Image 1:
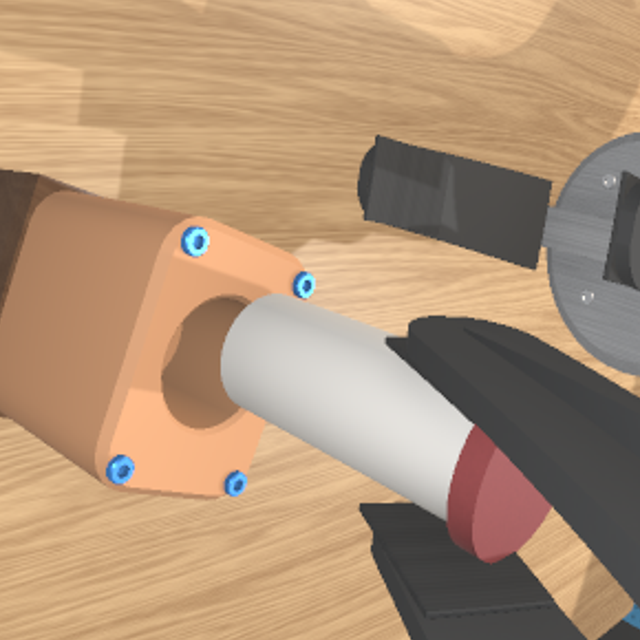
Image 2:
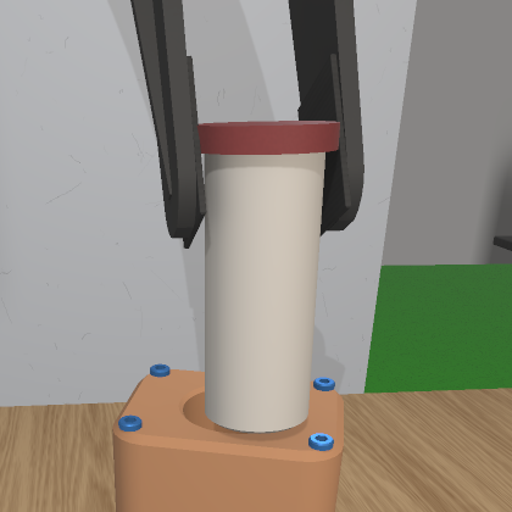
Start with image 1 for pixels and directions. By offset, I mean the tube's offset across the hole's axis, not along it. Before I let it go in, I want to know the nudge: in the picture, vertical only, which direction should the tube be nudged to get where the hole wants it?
Down
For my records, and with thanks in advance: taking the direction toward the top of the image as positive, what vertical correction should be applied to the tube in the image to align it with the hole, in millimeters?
-6.4 mm
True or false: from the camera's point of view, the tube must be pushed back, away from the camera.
False
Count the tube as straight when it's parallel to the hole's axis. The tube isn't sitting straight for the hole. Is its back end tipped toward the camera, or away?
Toward
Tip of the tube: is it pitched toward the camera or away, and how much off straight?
Away, 3.0°
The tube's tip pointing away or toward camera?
away
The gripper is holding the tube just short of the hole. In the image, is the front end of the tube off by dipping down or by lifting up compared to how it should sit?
up
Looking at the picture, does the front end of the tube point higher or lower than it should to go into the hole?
higher
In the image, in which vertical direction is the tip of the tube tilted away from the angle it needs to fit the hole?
Up
